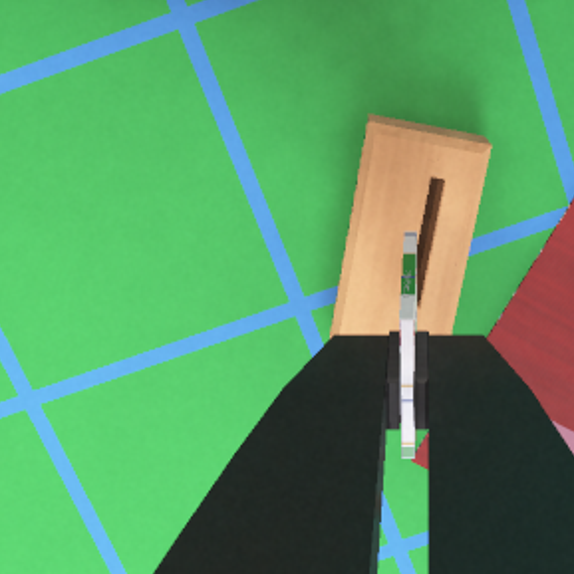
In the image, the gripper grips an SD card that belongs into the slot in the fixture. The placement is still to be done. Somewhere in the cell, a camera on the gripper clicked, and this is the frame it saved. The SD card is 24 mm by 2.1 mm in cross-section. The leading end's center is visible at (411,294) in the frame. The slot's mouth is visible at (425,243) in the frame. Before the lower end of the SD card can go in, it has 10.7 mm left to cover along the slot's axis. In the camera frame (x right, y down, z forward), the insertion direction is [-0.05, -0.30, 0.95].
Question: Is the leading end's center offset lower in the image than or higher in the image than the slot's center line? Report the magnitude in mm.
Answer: lower, 6.4 mm
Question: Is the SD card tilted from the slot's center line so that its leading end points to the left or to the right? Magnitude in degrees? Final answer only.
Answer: right, 3°
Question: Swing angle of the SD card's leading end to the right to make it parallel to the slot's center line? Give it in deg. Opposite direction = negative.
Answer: -3
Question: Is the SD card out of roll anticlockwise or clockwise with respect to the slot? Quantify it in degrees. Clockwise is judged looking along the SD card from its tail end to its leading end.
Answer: anticlockwise, 11°
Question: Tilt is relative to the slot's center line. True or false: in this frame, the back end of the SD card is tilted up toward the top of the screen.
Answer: False
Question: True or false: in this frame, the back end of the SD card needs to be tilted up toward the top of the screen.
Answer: True
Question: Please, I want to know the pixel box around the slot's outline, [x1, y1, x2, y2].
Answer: [405, 177, 445, 307]
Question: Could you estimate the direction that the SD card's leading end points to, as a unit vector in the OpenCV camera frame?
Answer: [0.00, -0.46, 0.89]
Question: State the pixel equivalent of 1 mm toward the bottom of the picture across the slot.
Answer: 5.3
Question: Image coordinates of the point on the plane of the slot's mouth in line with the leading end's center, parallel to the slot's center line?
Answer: (409,277)
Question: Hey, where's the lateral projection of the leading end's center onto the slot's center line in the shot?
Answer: (427,258)
